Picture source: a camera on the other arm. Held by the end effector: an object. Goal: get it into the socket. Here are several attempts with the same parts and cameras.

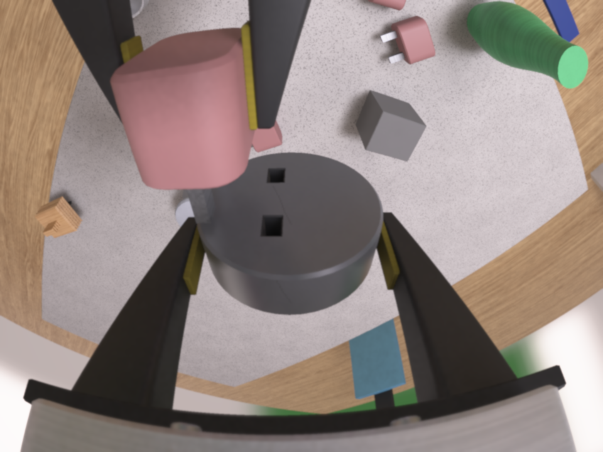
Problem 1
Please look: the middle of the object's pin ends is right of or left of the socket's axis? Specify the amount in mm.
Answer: left, 16.8 mm
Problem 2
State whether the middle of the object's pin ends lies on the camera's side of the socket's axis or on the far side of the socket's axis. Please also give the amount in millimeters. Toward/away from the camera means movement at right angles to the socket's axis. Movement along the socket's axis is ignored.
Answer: far side, 5.7 mm
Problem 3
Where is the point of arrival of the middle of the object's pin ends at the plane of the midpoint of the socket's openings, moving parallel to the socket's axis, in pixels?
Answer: (215, 194)
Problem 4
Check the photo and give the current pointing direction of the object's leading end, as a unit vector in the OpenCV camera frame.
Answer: [0.01, 0.71, 0.71]

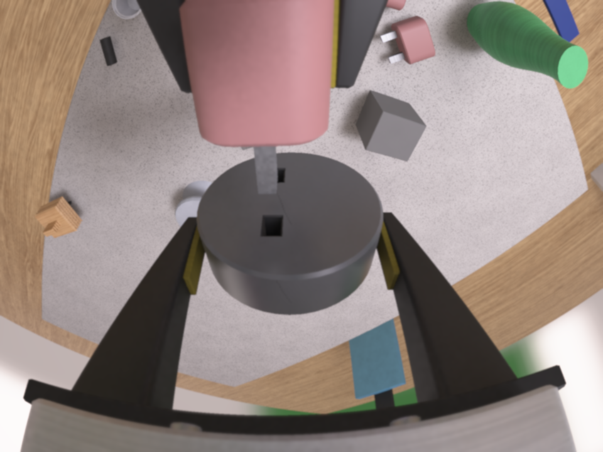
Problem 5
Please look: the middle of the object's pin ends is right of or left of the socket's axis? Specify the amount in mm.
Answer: left, 0.2 mm
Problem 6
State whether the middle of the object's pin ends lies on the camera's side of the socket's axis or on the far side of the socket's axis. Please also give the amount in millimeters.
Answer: camera's side, 0.1 mm
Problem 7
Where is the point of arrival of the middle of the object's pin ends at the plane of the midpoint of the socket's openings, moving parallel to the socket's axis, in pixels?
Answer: (273, 198)
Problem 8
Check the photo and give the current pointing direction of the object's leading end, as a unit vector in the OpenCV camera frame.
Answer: [0.01, 0.71, 0.70]

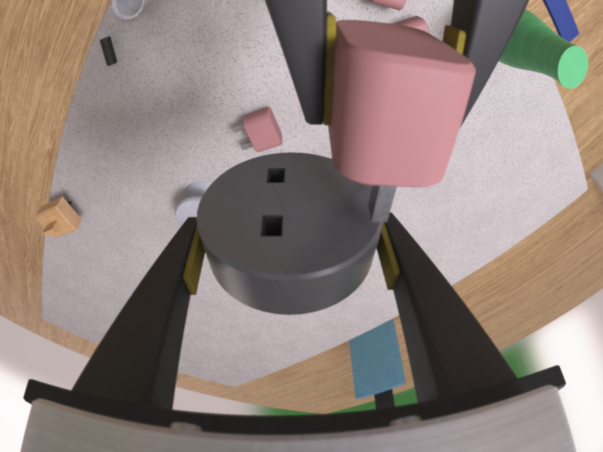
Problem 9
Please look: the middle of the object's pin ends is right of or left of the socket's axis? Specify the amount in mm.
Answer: right, 27.0 mm
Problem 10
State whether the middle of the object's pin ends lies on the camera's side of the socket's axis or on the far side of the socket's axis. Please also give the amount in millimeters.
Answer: far side, 2.9 mm
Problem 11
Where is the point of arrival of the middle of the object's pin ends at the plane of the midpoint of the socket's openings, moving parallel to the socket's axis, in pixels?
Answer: (368, 197)
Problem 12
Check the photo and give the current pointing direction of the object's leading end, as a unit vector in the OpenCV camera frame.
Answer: [0.00, 0.70, 0.71]

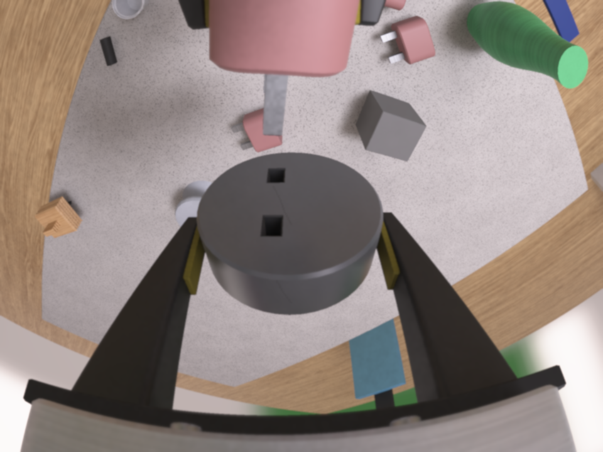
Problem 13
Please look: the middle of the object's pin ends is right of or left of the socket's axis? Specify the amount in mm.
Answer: right, 0.6 mm
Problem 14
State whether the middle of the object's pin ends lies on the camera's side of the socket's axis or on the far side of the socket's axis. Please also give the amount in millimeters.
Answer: far side, 3.1 mm
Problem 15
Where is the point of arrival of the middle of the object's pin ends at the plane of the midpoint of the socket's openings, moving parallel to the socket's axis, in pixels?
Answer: (275, 191)
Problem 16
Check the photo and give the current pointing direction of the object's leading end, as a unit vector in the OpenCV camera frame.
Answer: [-0.11, 0.69, 0.72]

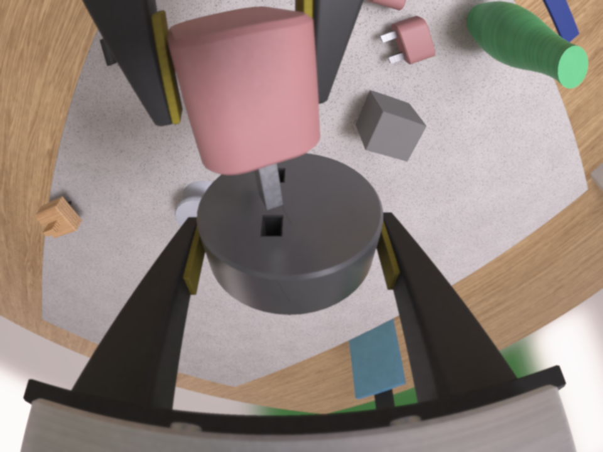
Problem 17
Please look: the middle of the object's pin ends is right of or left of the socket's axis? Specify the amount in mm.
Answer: left, 4.1 mm
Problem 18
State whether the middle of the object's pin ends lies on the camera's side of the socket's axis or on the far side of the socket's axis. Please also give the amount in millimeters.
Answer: far side, 0.5 mm
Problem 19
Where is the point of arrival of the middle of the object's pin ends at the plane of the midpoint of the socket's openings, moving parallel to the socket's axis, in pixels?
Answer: (259, 198)
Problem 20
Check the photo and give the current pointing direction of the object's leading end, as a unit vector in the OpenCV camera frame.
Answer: [0.09, 0.71, 0.70]

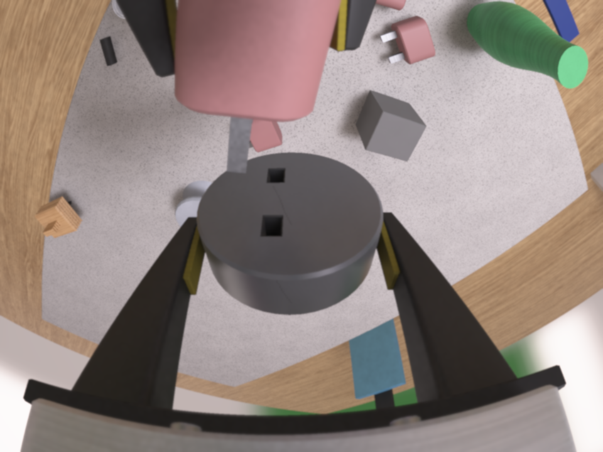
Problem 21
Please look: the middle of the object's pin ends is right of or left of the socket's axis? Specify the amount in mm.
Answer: left, 7.0 mm
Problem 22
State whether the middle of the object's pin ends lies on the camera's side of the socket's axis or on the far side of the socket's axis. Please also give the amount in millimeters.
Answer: camera's side, 0.9 mm
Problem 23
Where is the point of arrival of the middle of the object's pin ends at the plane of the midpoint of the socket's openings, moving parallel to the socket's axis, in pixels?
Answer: (250, 202)
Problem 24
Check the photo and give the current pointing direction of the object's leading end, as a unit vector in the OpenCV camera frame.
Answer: [-0.19, 0.69, 0.70]

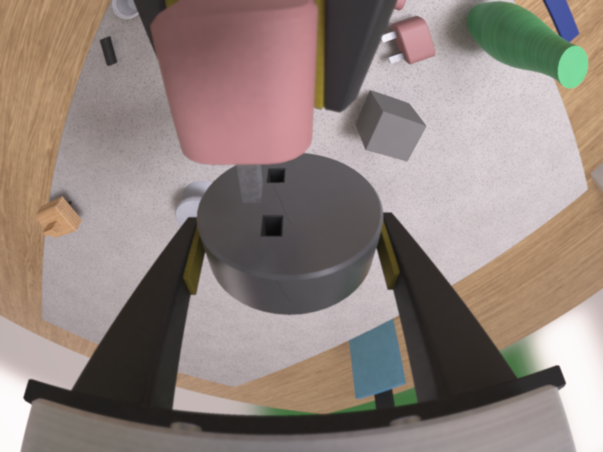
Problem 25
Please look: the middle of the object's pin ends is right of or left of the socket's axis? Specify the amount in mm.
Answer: left, 3.7 mm
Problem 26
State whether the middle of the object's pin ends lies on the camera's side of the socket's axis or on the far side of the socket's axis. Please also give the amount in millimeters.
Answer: camera's side, 1.2 mm
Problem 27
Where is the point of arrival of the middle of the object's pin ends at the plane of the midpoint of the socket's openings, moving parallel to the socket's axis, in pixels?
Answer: (261, 201)
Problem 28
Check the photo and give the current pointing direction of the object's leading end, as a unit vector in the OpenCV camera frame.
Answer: [0.00, 0.63, 0.78]

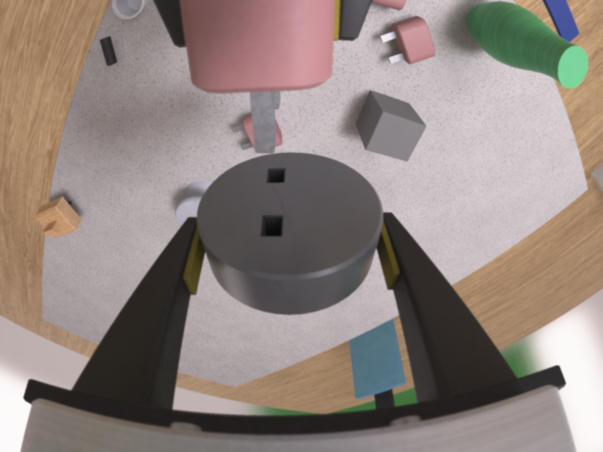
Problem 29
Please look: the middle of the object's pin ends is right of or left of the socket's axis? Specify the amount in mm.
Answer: 0.0 mm
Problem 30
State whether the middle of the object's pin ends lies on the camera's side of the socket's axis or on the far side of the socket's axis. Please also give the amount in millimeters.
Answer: 0.0 mm
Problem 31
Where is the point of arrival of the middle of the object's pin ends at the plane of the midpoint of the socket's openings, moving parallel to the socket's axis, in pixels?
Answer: (274, 198)
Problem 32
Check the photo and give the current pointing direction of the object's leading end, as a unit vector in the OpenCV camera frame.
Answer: [0.01, 0.71, 0.70]
